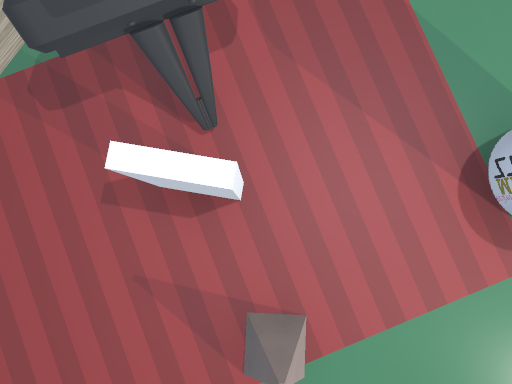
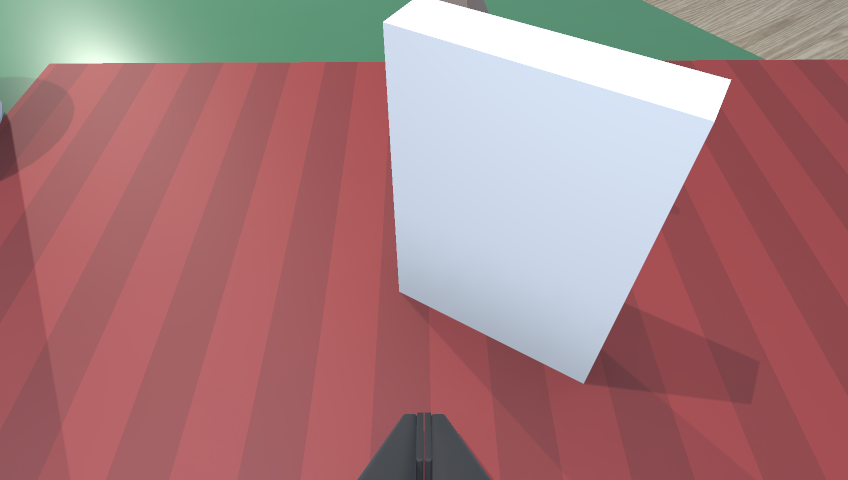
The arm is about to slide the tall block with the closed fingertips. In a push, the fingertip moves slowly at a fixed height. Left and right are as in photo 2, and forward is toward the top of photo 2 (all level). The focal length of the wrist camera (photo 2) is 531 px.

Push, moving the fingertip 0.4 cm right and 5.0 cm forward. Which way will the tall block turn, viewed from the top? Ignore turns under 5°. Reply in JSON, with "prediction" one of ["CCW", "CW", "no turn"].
{"prediction": "CW"}
